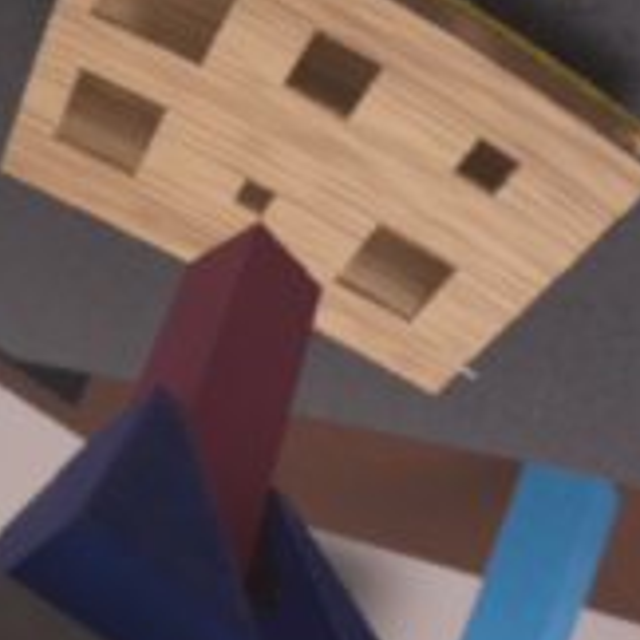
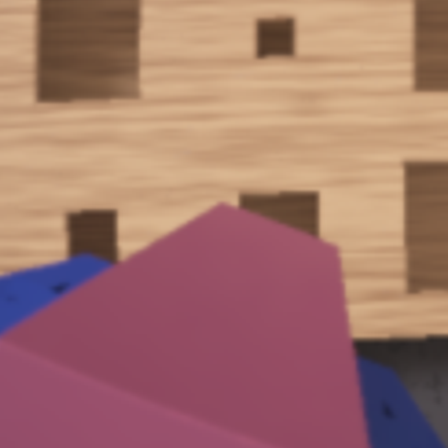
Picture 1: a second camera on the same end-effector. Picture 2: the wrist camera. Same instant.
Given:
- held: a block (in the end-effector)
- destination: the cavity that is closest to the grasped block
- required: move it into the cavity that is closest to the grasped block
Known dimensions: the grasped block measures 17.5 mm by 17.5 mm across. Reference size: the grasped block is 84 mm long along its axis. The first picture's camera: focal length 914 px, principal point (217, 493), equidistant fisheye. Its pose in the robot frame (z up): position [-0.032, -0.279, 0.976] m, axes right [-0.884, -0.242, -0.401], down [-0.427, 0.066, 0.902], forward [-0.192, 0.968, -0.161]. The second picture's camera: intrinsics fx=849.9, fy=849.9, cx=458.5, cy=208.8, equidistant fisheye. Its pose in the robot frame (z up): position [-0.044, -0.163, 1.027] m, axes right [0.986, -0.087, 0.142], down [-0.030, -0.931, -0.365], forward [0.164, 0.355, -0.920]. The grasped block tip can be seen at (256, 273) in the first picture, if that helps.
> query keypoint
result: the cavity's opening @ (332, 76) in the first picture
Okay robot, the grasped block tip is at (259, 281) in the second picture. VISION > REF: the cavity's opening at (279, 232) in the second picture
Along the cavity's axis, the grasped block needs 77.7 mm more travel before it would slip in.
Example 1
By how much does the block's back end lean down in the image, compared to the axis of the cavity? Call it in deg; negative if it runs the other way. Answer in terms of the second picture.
0
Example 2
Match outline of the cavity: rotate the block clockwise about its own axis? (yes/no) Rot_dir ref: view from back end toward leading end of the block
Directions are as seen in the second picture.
No
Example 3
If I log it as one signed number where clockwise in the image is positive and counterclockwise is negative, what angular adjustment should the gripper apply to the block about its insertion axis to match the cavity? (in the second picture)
-23°
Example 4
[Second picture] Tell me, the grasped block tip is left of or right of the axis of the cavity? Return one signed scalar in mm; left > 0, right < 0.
-0.5
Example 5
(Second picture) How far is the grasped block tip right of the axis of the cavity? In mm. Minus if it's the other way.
+0.5
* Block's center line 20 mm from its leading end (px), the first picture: (229, 349)
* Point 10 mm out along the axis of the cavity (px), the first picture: (325, 94)
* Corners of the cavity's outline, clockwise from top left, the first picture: (316, 28), (385, 67), (347, 121), (281, 85)
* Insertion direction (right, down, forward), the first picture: [0.26, -0.79, 0.56]
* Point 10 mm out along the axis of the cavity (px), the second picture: (277, 236)
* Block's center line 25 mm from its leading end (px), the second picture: (242, 318)
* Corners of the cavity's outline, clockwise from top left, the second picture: (237, 193), (318, 190), (321, 271), (241, 273)
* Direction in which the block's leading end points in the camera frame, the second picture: [-0.16, -0.08, 0.98]
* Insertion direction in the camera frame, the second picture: [-0.17, -0.07, 0.98]
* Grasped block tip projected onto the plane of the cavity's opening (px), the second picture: (281, 229)
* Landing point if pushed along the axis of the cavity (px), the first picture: (329, 77)
